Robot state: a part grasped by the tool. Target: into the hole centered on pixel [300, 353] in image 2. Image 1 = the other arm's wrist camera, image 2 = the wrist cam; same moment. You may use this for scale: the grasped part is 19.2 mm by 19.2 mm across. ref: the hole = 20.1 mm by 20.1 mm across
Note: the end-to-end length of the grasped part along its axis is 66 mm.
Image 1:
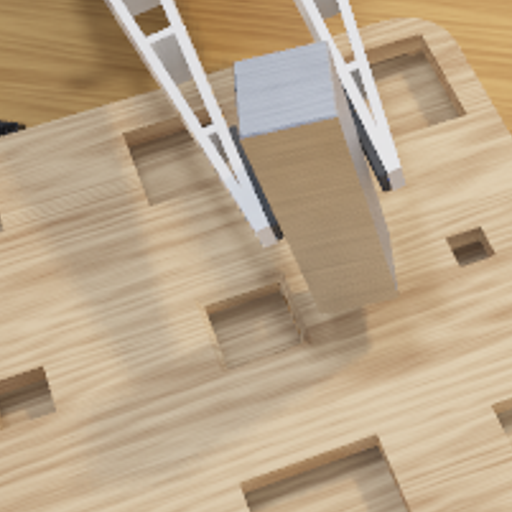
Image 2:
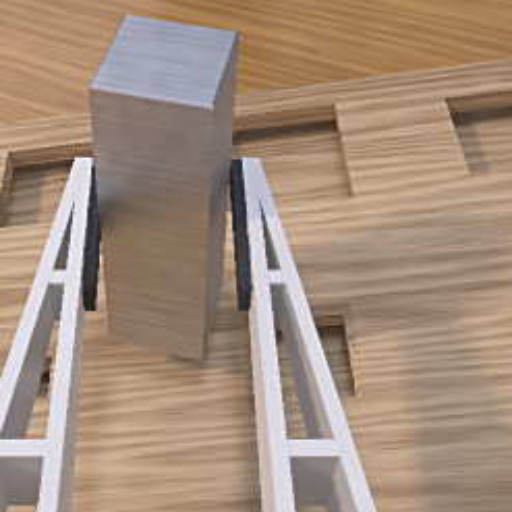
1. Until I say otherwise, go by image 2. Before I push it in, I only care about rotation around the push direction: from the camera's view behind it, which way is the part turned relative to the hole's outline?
Clockwise

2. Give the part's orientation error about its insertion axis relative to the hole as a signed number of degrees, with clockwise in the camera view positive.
14°

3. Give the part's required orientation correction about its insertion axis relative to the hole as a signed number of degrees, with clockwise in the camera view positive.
-14°

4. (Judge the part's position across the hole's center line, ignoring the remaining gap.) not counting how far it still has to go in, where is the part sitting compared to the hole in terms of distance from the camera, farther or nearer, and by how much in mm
farther, 7.9 mm

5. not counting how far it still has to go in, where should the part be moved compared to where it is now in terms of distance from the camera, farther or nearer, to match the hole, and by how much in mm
nearer, 7.9 mm

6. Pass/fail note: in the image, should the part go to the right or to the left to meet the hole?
To the right

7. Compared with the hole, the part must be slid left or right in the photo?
Right

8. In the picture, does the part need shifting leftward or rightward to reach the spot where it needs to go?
It needs shifting rightward.

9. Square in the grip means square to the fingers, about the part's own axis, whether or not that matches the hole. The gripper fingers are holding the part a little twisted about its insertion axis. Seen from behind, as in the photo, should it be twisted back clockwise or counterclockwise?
Counterclockwise

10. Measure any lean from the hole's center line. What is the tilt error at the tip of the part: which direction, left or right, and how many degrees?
Left, 9°

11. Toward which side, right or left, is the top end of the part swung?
right

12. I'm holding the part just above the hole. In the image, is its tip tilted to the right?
No
